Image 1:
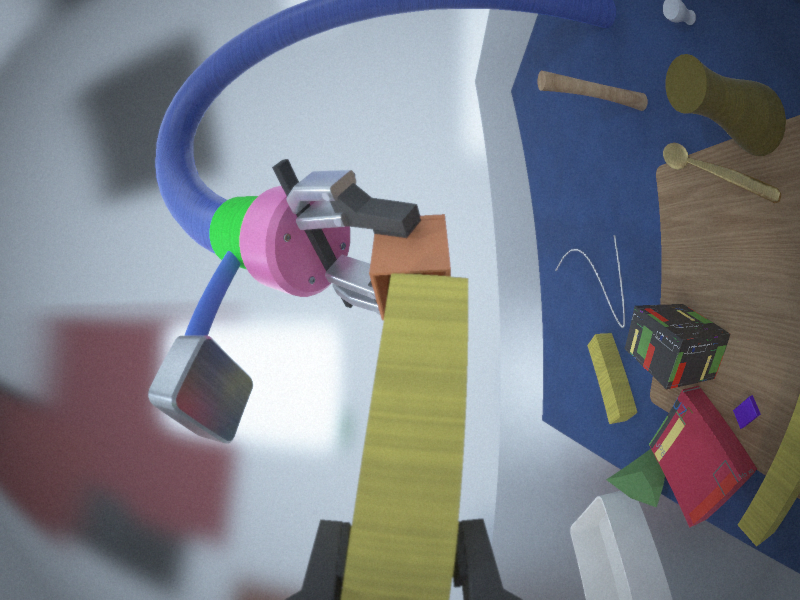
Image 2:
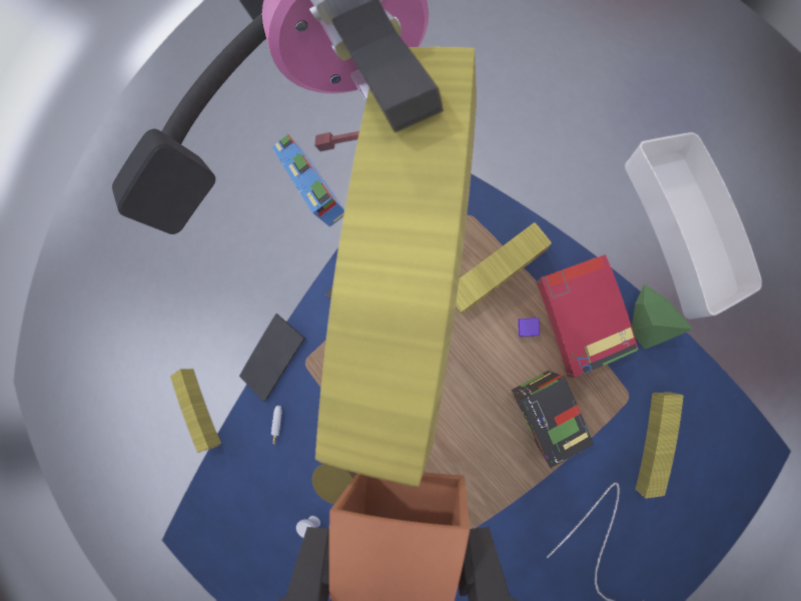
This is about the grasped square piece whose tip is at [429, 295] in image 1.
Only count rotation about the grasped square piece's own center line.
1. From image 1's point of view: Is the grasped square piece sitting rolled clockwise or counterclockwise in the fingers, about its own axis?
counterclockwise
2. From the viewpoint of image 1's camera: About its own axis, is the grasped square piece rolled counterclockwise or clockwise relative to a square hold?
counterclockwise
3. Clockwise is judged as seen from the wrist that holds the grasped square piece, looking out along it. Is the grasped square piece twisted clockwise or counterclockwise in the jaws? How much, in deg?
3° counterclockwise
